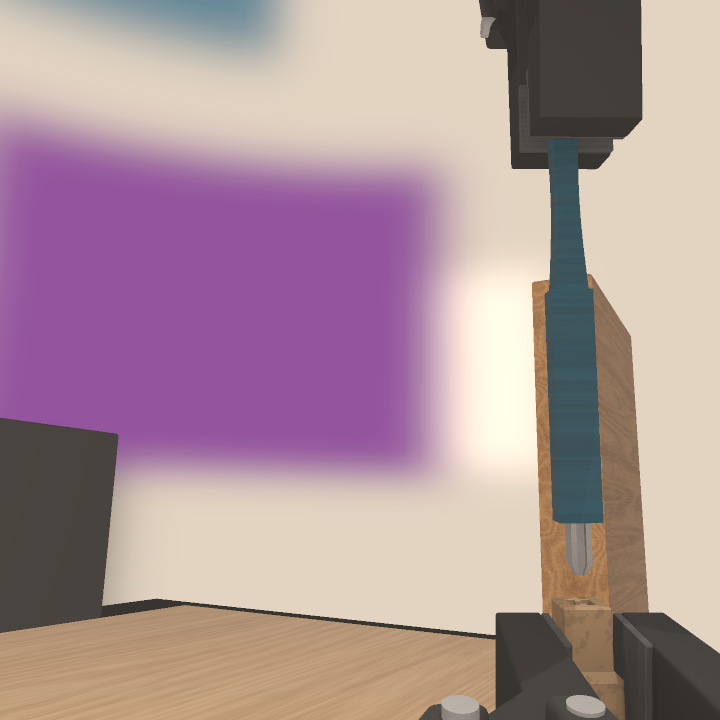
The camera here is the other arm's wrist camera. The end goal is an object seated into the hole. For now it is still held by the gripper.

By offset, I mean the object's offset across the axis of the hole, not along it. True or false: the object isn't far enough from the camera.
False
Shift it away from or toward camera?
Toward
